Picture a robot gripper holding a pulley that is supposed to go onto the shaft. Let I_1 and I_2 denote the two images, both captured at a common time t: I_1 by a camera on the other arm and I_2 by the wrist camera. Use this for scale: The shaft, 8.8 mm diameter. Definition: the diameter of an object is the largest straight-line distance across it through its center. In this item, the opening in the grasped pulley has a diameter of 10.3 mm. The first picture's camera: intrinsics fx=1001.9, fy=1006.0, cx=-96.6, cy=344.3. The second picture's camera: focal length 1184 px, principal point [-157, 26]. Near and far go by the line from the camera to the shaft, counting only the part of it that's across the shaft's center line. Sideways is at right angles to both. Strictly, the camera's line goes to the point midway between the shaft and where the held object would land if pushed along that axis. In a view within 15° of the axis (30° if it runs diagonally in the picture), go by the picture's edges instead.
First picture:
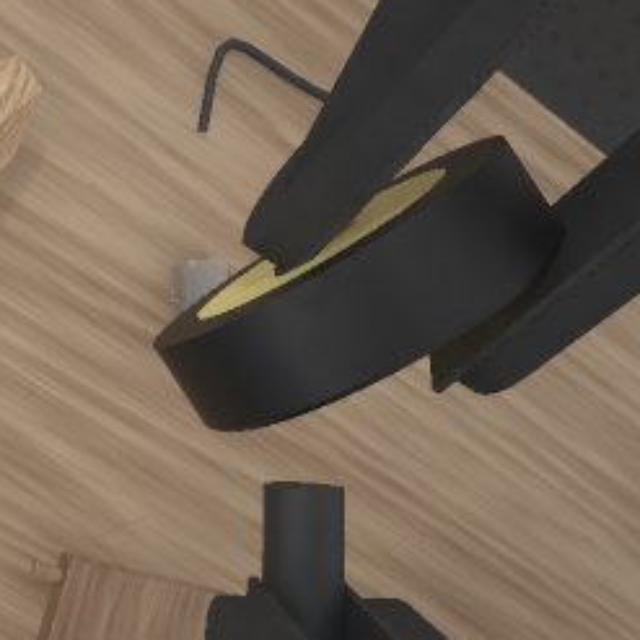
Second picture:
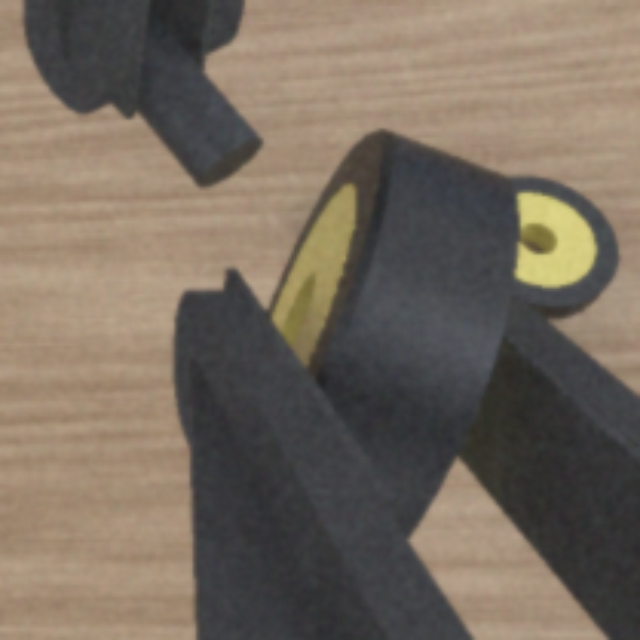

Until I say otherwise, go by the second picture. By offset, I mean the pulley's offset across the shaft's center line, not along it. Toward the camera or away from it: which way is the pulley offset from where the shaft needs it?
Toward
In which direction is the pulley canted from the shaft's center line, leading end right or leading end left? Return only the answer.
Left
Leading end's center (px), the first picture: [372, 332]
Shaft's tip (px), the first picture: [303, 485]
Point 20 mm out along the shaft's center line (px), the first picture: [305, 311]
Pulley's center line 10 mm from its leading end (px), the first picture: [323, 259]
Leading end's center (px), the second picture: [294, 320]
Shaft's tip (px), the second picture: [230, 163]
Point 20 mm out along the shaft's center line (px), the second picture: [357, 314]
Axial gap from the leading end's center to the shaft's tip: 18 mm
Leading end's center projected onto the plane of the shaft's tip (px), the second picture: [184, 183]
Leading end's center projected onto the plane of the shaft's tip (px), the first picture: [371, 488]
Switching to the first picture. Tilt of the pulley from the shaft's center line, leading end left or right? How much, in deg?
31 degrees right
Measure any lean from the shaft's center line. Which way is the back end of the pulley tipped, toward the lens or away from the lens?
Toward the lens
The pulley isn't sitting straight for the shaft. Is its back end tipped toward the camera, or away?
Toward
